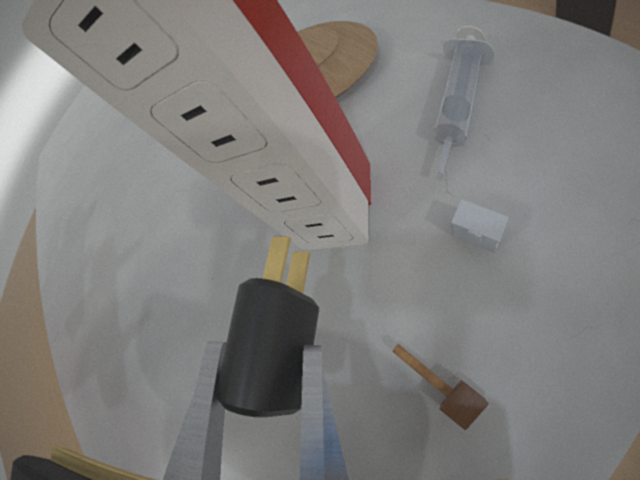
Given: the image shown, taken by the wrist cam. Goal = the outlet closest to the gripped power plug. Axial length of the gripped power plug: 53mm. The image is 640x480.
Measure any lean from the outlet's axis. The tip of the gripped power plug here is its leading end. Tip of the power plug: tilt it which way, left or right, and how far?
6° to the left
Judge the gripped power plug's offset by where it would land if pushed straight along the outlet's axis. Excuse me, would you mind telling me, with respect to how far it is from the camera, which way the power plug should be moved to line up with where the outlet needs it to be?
Nearer the camera
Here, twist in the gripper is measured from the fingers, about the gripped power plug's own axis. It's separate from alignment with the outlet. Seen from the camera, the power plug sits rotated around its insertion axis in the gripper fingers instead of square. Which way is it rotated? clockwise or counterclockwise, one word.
counterclockwise
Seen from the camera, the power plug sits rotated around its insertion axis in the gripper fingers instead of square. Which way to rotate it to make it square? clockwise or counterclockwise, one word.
clockwise
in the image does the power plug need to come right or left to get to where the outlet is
left
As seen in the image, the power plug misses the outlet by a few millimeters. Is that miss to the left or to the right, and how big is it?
To the right, 6.9 mm
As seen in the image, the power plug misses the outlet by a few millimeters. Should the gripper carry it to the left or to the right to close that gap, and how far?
To the left, 6.9 mm
